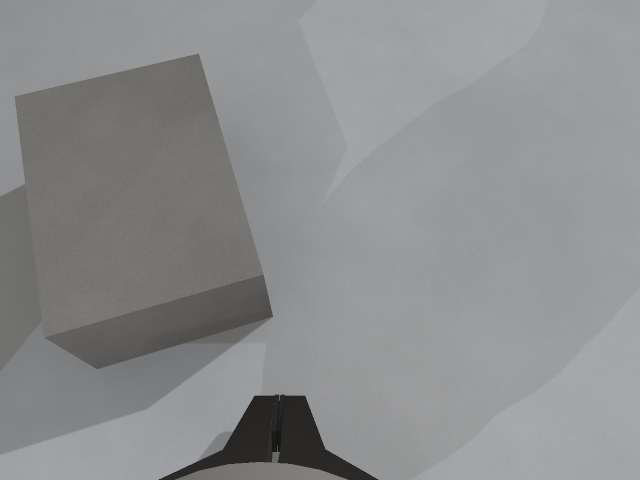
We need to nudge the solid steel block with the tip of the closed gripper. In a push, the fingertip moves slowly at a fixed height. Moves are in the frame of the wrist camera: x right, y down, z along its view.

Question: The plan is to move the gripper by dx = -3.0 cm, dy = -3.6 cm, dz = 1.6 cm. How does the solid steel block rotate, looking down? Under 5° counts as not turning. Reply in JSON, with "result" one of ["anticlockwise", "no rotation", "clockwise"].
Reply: {"result": "no rotation"}

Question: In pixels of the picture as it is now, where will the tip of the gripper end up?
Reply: (191, 277)

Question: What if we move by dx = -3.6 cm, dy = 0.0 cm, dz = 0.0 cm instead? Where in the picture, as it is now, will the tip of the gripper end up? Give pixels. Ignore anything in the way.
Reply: (156, 404)
